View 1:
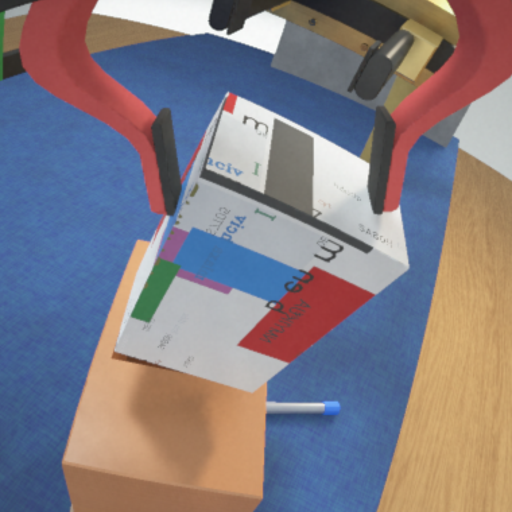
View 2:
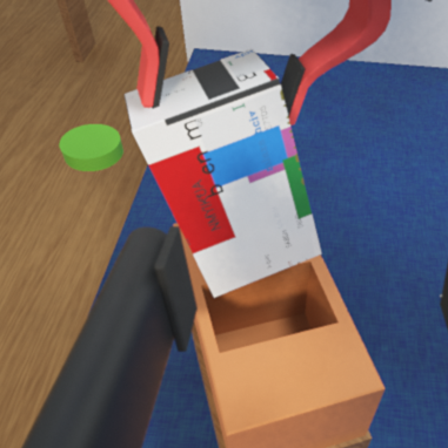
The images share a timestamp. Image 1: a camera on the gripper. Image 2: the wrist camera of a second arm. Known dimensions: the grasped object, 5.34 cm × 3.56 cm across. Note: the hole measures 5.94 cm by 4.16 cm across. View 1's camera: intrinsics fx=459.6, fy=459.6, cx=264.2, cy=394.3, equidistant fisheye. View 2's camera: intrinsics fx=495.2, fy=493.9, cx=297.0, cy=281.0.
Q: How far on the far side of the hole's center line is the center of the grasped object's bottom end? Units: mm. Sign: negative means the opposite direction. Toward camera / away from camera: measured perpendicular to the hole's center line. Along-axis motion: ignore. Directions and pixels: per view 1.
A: -16
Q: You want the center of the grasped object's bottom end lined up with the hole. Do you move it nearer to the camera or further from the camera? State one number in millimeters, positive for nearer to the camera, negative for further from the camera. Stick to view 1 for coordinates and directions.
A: -16
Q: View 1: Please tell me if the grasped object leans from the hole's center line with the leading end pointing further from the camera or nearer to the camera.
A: Further
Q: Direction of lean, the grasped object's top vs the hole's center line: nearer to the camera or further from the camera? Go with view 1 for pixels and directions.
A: Nearer
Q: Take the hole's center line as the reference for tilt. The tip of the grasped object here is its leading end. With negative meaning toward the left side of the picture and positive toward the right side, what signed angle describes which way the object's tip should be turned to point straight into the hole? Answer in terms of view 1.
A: +12.7°
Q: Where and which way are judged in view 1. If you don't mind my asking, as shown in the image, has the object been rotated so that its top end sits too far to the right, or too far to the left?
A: Its top end sits 12.7° too far to the right.
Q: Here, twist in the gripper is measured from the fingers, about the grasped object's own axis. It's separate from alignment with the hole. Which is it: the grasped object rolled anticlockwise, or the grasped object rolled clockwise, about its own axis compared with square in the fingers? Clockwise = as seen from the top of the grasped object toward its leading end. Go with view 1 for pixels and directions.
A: Clockwise
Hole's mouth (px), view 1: [189, 335]
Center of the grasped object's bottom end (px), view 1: [193, 331]
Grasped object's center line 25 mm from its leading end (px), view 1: [218, 297]
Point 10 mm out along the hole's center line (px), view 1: [193, 319]
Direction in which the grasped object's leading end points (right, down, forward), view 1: [-0.47, 0.35, 0.81]
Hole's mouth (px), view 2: [268, 303]
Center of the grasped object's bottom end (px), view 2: [258, 253]
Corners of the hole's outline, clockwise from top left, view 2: [200, 285], [310, 261], [338, 322], [219, 353]
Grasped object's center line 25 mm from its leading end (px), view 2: [243, 213]
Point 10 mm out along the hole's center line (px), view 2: [268, 291]
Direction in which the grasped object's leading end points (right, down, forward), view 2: [0.21, 0.68, 0.70]
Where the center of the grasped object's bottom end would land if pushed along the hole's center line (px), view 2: [258, 279]
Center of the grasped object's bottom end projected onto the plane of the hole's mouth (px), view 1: [185, 364]
